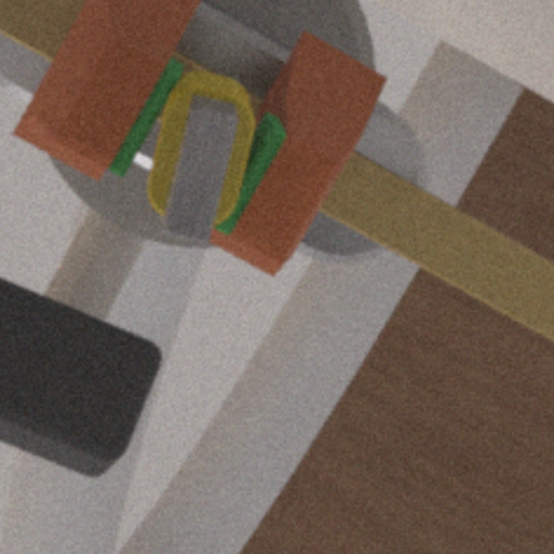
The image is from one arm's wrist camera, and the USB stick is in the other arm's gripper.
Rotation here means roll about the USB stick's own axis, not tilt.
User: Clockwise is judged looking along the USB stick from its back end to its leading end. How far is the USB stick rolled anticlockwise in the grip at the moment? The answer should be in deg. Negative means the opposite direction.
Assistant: -16

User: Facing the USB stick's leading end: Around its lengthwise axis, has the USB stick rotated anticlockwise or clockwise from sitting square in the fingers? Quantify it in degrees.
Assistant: anticlockwise, 16°

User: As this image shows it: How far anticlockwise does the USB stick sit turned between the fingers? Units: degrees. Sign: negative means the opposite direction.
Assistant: 16
